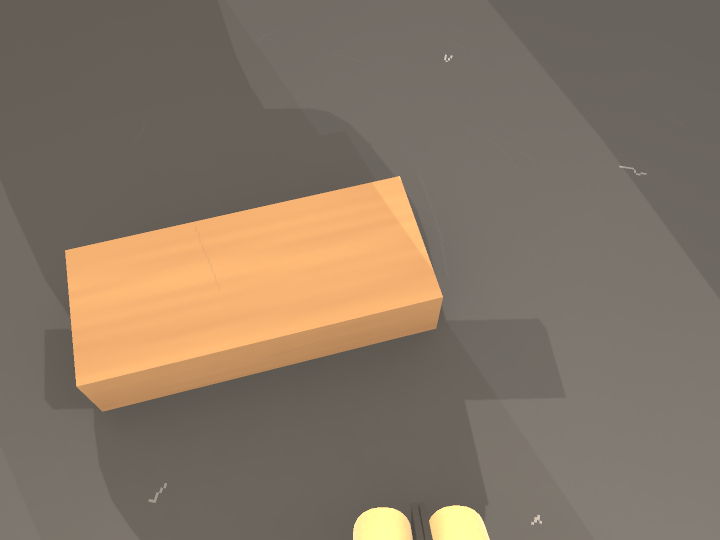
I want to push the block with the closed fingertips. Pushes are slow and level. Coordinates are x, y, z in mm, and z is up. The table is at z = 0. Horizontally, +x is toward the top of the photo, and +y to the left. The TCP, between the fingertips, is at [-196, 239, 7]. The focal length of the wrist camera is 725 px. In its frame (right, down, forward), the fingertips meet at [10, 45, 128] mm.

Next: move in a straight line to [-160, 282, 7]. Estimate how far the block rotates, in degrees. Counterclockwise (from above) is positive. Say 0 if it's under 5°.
-20

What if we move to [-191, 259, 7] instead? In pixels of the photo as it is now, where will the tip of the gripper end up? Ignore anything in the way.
[307, 500]
